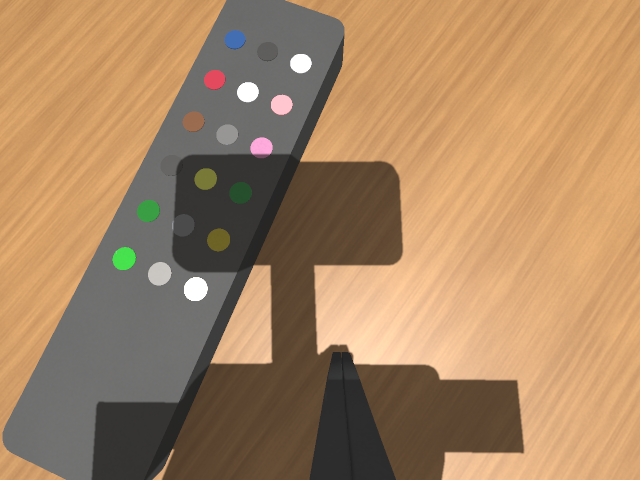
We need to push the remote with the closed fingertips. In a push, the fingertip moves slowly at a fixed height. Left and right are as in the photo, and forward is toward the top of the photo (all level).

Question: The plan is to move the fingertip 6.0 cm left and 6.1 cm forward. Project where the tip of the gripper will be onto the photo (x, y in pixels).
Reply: (167, 177)

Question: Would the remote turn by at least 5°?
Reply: No.

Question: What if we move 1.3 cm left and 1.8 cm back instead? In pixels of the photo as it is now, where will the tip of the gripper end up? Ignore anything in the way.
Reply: (299, 422)
